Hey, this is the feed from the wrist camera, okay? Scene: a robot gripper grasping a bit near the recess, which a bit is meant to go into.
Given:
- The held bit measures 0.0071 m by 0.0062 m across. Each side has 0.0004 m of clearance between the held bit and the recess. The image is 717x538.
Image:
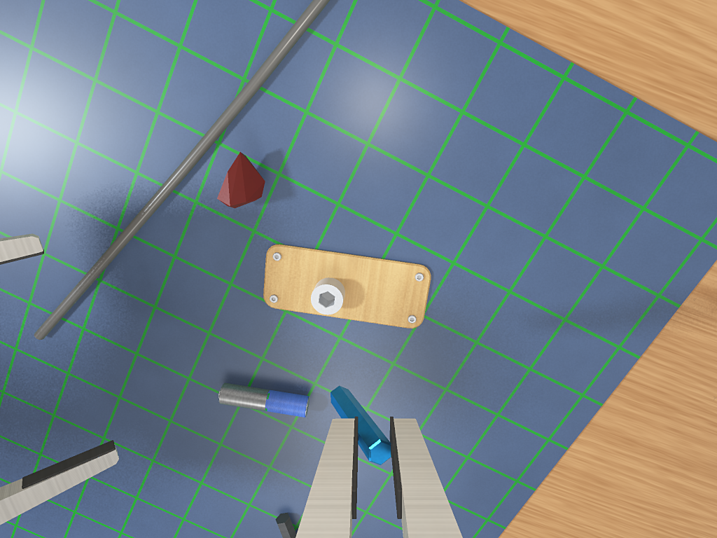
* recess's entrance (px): [326, 299]
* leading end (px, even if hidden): [339, 395]
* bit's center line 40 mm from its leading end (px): [380, 452]
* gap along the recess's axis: 65.4 mm
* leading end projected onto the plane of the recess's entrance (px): [356, 316]
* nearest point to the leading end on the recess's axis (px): [298, 372]
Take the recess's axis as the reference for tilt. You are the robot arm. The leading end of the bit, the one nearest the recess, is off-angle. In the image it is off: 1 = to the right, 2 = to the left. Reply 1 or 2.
2
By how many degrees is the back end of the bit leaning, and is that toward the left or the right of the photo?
18.2°, toward the right.
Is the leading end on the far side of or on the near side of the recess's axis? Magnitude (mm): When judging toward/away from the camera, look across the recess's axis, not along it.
far side, 3.9 mm
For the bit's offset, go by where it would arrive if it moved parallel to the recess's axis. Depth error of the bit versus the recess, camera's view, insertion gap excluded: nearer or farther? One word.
farther
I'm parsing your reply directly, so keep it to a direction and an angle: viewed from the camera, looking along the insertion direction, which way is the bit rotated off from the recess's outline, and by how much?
counterclockwise 8.0°
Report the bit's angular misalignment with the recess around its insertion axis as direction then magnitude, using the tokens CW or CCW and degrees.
CCW 8.0
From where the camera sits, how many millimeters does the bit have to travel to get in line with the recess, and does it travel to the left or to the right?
15.0 mm, to the left
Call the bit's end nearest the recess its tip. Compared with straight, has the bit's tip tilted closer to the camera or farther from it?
Farther from the camera.
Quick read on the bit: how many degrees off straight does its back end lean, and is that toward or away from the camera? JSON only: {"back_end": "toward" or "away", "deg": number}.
{"back_end": "toward", "deg": 16.3}
